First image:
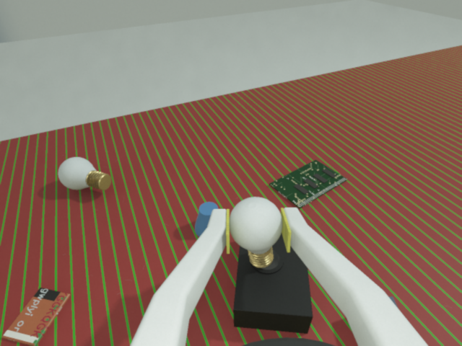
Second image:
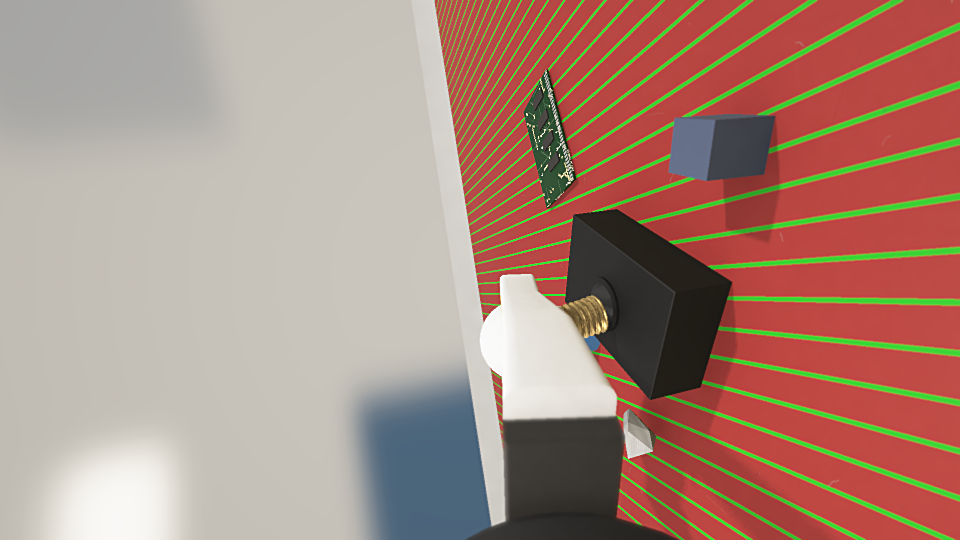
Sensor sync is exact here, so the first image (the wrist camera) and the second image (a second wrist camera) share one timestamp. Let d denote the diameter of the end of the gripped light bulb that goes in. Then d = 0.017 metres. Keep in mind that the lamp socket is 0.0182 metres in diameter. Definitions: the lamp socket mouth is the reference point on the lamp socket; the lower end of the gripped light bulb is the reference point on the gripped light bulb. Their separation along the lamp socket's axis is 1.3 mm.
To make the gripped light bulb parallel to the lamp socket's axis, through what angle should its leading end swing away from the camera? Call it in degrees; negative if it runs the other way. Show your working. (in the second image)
If it were straight, the gripped light bulb would be seen about 62° from end-on
It's seen about 66° from end-on
Its back end leans 66 - 62 = 4° away from the camera, so its leading end points toward the camera
Answer: 4
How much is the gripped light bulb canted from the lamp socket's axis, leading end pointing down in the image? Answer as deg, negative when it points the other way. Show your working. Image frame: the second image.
Leading end at (598, 313)
50 mm back along its center line: (491, 350)
If it were straight, that would be at (488, 333)
The difference has a component of 16.5 px down in the image
At about 2.48 px/mm, that's 16.5 / 2.48 = 6.7 mm
Its back end leans asin(6.7 / 50) = 8° that way, so its leading end points up in the image
Answer: -8
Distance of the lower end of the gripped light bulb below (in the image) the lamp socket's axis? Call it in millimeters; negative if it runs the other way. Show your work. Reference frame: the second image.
Leading end at (598, 313), lamp socket at (601, 304)
Gap along the axis ≈ 1.3 mm
Pushed straight in, it lands at (601, 312)
Its miss has a component of 8.1 px down in the image
Scale that way ≈ 2.33 px/mm
Offset = 8.1 / 2.33 = 3.5 mm
Answer: 3.5
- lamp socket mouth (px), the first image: (266, 258)
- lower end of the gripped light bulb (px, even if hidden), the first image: (261, 258)
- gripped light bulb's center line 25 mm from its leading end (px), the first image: (257, 235)
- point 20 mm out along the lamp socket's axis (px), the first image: (268, 240)
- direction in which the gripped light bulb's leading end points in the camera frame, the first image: [0.17, 0.75, 0.64]
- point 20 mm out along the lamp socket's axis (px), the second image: (559, 312)
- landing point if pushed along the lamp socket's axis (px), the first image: (261, 259)
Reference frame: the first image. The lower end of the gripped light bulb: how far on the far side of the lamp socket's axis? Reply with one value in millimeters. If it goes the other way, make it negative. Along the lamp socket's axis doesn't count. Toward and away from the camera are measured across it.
-1.1
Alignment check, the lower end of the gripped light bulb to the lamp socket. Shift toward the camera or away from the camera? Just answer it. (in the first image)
away
